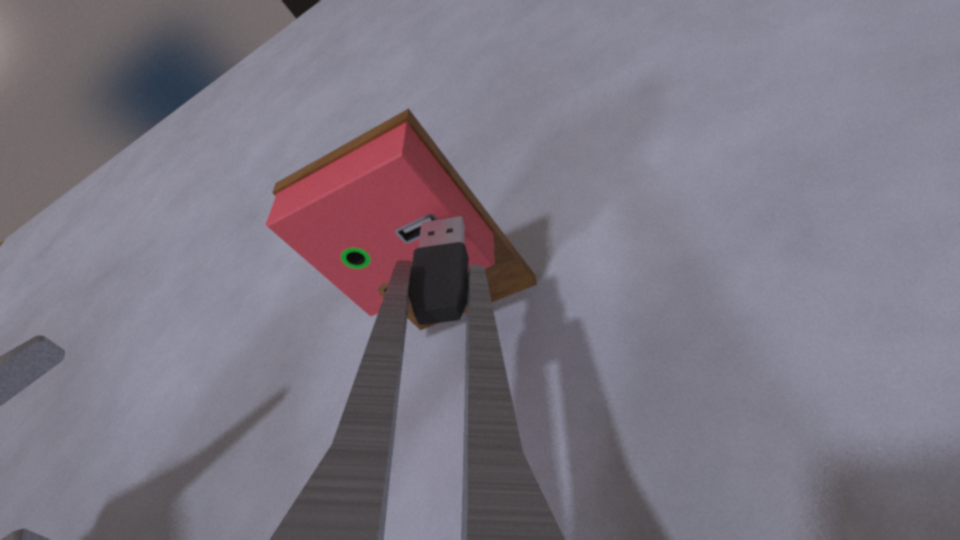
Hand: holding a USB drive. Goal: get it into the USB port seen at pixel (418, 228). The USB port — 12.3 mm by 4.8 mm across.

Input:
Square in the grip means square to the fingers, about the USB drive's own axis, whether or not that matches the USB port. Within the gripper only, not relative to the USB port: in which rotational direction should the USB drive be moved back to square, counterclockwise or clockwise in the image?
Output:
Clockwise

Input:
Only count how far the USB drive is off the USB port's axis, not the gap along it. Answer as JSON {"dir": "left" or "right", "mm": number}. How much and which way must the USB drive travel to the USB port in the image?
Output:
{"dir": "left", "mm": 7}

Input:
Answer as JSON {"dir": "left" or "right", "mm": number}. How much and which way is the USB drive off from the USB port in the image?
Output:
{"dir": "right", "mm": 7}

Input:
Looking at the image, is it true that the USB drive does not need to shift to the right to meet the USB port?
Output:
Yes

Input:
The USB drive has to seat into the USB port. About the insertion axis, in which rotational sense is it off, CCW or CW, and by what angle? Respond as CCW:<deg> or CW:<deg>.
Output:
CW:19.3

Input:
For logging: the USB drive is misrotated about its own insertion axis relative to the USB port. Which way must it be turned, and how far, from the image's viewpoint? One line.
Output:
counterclockwise 19.3 degrees

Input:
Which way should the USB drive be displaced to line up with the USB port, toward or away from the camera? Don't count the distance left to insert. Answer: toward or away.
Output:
away

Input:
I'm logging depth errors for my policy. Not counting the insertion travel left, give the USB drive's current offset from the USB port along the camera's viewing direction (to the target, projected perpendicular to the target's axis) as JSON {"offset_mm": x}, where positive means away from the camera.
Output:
{"offset_mm": -5}

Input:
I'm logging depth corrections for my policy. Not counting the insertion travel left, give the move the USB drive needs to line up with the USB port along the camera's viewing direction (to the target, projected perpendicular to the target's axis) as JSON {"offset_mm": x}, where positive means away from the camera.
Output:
{"offset_mm": 5}
